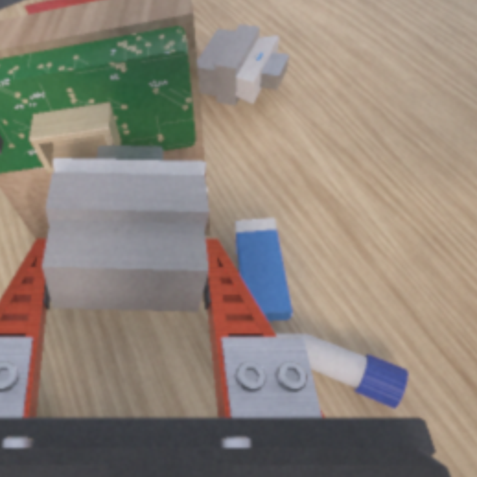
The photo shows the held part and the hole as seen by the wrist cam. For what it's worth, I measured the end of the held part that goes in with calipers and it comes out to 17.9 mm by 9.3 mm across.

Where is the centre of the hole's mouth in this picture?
(76, 152)
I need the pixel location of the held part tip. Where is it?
(130, 157)
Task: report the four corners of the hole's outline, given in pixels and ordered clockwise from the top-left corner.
(38, 143), (103, 134), (112, 160), (51, 168)
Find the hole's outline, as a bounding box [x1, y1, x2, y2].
[38, 134, 112, 168]
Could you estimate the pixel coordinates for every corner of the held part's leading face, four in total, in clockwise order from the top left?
(100, 145), (160, 146), (158, 170), (101, 168)
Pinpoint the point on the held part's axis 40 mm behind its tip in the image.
(125, 274)
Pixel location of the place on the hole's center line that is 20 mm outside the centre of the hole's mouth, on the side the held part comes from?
(71, 206)
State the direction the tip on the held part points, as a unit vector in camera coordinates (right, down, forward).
[0.03, -0.78, 0.63]
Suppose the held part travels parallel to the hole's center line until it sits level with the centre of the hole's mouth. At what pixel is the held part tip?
(130, 149)
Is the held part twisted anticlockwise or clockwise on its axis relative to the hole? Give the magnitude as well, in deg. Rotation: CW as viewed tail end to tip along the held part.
clockwise, 11°
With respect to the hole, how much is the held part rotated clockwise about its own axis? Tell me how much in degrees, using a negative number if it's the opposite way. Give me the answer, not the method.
+11
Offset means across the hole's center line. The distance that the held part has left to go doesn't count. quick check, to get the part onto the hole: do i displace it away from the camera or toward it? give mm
away from the camera, 2 mm
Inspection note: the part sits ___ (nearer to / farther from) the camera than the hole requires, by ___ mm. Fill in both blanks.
Nearer to, 2 mm
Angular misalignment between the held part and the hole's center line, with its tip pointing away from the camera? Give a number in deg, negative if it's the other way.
+6
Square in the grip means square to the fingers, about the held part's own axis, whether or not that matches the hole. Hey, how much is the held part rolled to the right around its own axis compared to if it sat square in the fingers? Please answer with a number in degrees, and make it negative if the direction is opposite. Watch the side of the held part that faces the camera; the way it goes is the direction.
0
